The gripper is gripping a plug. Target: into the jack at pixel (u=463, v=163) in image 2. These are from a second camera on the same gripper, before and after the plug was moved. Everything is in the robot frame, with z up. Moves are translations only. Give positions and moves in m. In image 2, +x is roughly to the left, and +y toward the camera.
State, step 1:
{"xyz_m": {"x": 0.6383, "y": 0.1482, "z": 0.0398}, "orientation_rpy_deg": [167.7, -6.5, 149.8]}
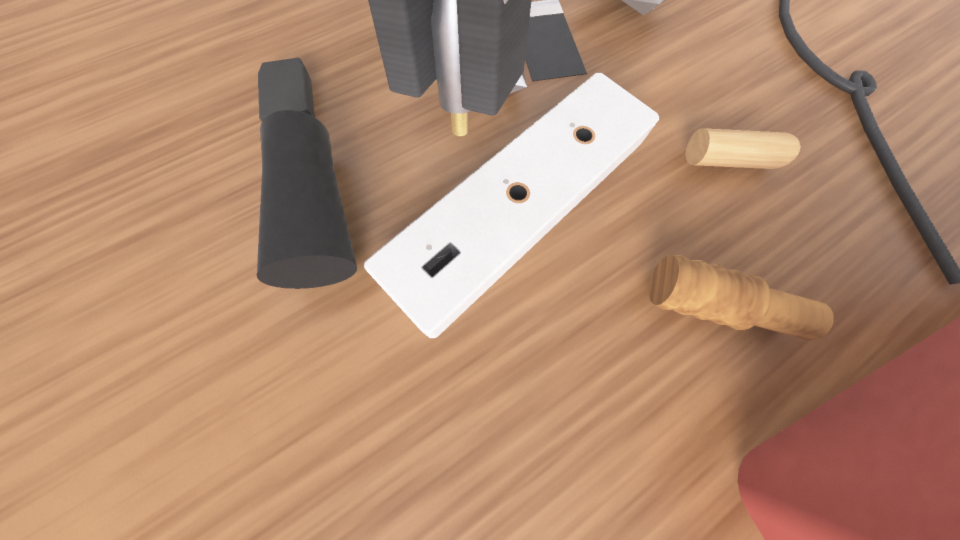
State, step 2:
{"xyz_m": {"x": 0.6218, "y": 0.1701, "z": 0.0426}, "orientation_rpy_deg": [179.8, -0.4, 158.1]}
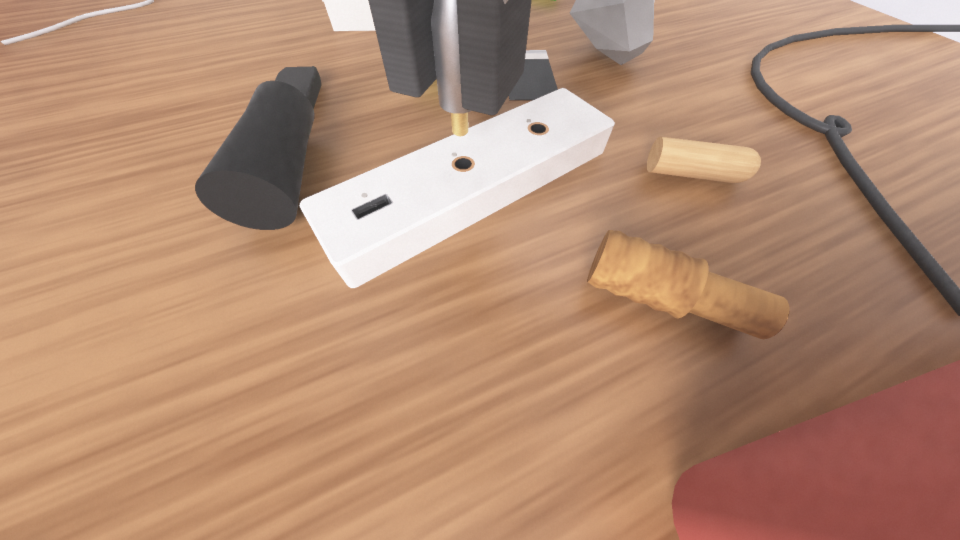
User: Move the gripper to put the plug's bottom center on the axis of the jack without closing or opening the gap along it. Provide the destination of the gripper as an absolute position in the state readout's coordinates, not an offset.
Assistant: {"x": 0.6212, "y": 0.1727, "z": 0.0426}
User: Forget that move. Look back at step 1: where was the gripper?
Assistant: {"x": 0.6383, "y": 0.1482, "z": 0.0398}
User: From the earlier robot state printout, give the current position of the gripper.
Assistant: {"x": 0.6218, "y": 0.1701, "z": 0.0426}
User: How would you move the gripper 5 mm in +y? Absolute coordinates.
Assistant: {"x": 0.6218, "y": 0.1751, "z": 0.0426}
